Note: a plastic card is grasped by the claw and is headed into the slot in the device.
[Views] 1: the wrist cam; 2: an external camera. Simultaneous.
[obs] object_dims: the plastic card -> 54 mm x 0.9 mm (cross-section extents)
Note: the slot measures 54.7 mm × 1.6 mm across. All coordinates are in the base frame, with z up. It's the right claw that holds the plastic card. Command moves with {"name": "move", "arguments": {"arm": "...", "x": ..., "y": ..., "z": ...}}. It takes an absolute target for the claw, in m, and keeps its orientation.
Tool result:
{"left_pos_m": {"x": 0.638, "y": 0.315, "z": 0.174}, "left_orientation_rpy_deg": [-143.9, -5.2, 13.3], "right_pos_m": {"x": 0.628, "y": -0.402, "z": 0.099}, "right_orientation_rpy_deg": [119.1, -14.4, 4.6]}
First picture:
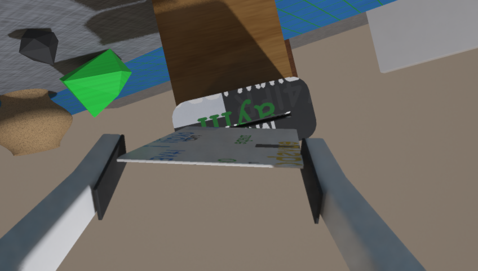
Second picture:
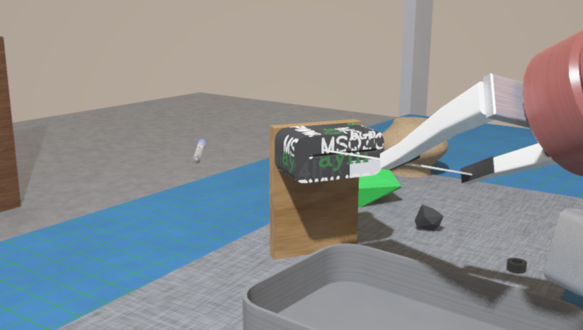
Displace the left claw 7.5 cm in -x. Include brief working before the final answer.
Now at {"x": 0.638, "y": 0.315, "z": 0.174}
Move by {"x": -0.075, "y": 0.000, "z": 0.000}
x: 0.638 - 0.075 = 0.563
y: 0.315 + 0.000 = 0.315
z: 0.174 + 0.000 = 0.174
Final answer: {"name": "move", "arguments": {"arm": "left", "x": 0.563, "y": 0.315, "z": 0.174}}
